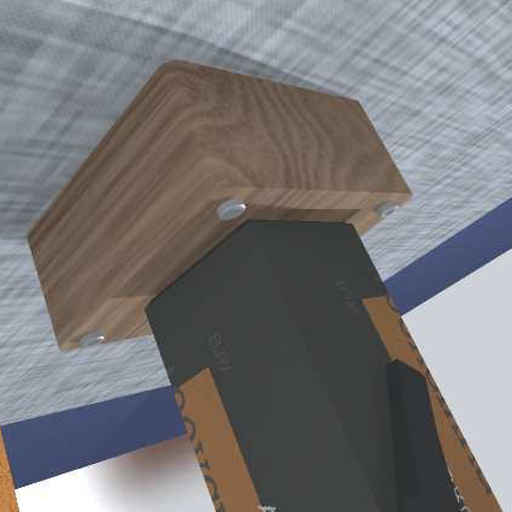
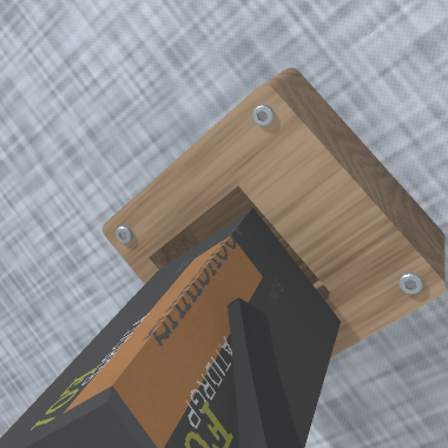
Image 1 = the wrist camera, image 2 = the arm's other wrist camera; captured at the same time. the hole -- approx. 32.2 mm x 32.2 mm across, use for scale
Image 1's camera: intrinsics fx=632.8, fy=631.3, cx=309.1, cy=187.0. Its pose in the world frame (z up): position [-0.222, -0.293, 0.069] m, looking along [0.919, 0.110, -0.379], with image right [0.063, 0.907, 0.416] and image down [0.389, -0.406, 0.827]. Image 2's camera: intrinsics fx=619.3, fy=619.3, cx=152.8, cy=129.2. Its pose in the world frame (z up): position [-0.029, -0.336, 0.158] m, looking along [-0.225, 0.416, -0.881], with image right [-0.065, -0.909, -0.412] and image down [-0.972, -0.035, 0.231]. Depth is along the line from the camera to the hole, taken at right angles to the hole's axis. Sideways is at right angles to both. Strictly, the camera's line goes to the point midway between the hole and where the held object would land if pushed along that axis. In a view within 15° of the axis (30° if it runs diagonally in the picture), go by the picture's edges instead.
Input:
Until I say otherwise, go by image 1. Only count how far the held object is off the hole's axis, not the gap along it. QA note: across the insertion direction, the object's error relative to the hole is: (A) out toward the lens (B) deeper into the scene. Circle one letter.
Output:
A
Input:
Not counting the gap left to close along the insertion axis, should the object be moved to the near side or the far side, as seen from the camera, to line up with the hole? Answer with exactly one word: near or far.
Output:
far
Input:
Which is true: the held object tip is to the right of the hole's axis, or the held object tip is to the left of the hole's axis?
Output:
Left
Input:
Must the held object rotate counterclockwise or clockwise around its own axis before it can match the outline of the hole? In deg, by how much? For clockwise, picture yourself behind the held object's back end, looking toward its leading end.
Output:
Counterclockwise, 3.5 deg
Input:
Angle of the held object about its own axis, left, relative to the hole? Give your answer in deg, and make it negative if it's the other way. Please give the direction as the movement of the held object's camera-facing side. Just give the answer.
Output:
-3.5
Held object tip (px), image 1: (250, 259)
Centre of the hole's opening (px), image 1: (262, 251)
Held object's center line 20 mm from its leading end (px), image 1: (291, 352)
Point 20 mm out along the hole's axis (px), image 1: (302, 340)
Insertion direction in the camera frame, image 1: [-0.42, -0.83, 0.38]
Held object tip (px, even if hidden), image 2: (245, 292)
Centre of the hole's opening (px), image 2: (235, 275)
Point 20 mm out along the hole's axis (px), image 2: (207, 316)
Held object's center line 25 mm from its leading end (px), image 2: (210, 349)
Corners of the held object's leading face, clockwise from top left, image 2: (165, 270), (253, 212), (333, 316), (237, 366)
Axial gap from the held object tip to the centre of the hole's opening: 1.6 mm
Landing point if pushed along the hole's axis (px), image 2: (247, 289)
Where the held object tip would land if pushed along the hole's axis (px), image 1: (247, 252)
